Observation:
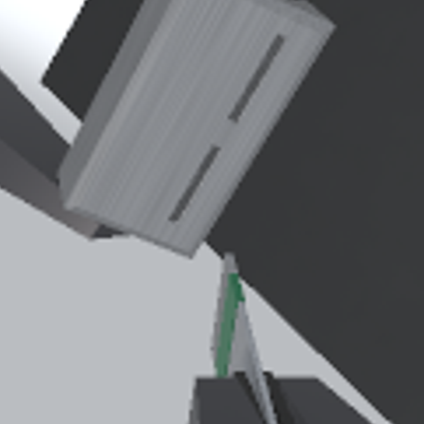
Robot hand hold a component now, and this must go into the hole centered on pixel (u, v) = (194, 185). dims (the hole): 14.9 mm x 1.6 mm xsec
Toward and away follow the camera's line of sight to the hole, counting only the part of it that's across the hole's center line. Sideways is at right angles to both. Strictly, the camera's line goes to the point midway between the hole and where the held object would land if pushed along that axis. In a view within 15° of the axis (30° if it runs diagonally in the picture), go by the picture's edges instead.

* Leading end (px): [221, 304]
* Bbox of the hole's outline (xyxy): [168, 146, 221, 223]
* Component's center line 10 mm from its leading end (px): [233, 352]
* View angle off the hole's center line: 25°
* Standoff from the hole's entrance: 56 mm
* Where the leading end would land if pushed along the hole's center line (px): [155, 145]

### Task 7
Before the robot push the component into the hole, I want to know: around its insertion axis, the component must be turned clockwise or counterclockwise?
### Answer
Clockwise

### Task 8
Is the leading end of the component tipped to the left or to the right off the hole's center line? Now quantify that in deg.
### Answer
5° right

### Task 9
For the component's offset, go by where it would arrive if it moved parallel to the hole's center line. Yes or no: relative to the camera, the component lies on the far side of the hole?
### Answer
No

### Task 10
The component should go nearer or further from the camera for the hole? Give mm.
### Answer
Further, 10 mm.
